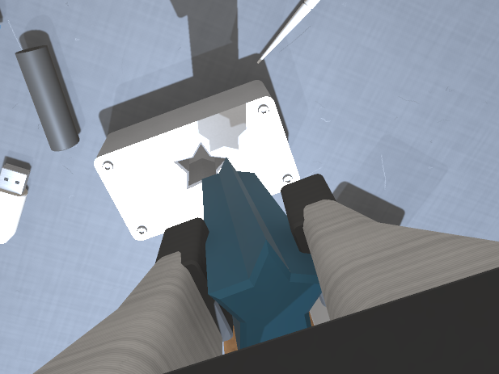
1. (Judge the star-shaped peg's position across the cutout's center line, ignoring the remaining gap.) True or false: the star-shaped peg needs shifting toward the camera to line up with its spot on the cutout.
False
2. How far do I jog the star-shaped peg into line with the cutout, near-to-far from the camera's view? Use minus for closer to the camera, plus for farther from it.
+3.1 mm
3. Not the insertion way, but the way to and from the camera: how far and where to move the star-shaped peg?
3.1 mm farther from the camera
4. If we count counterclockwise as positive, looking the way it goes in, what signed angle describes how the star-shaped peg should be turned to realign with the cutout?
-3°
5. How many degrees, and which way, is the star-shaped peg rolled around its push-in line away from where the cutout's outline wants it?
3° counterclockwise.
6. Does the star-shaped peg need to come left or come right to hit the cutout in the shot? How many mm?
Left, 10.4 mm
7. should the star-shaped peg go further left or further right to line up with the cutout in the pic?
further left
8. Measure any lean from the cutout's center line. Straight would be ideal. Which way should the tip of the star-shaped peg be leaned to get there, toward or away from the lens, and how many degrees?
Toward the lens, 19°
